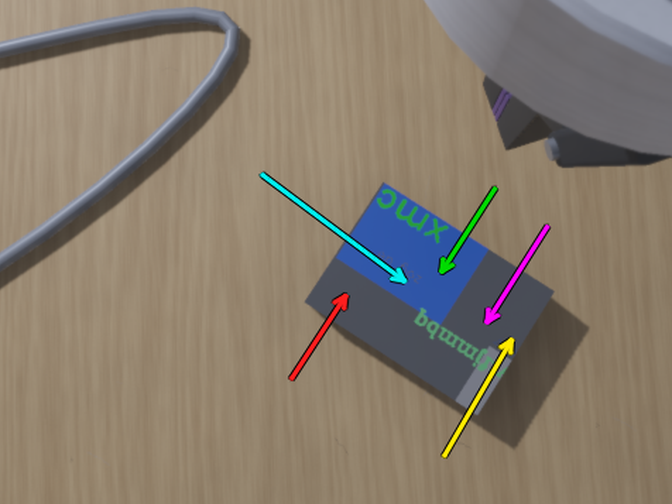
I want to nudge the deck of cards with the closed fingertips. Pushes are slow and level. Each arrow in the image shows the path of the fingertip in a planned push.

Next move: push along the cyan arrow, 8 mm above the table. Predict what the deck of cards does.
It slides along with almost no turn.
